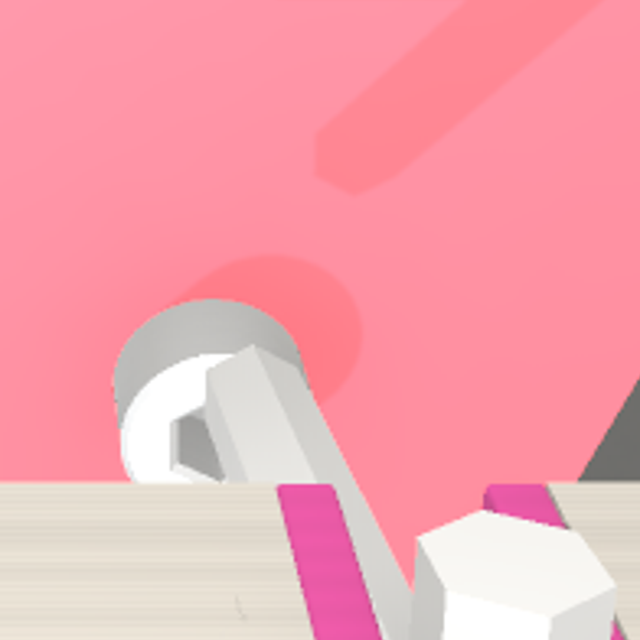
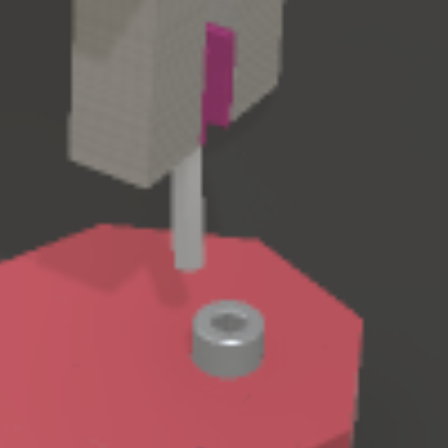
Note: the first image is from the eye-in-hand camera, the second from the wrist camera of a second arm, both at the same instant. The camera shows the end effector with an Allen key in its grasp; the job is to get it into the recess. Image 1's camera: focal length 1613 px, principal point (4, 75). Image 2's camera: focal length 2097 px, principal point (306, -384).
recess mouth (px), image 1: (221, 444)
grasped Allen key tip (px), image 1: (249, 389)
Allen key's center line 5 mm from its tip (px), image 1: (271, 439)
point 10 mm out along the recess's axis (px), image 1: (248, 564)
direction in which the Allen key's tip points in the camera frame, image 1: [-0.05, -0.27, 0.96]
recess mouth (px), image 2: (229, 320)
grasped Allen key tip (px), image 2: (189, 265)
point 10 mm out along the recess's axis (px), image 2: (232, 263)
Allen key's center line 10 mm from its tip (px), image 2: (187, 204)
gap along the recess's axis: 6.6 mm
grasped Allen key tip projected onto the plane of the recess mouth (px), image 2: (187, 302)
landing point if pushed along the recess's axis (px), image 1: (231, 320)
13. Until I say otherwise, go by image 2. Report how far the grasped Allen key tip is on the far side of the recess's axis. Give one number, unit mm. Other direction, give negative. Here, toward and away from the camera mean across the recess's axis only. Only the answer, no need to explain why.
4.0
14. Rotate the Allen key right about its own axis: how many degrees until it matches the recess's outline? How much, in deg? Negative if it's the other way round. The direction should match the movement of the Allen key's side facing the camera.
2.1
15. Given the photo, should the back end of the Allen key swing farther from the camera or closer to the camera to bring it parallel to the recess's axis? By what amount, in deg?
5.5 degrees closer
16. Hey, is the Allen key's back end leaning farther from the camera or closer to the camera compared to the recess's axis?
farther
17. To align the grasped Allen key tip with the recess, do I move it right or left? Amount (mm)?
6.5 mm right
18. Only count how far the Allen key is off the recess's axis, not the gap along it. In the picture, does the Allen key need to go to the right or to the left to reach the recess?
It needs to go to the right.
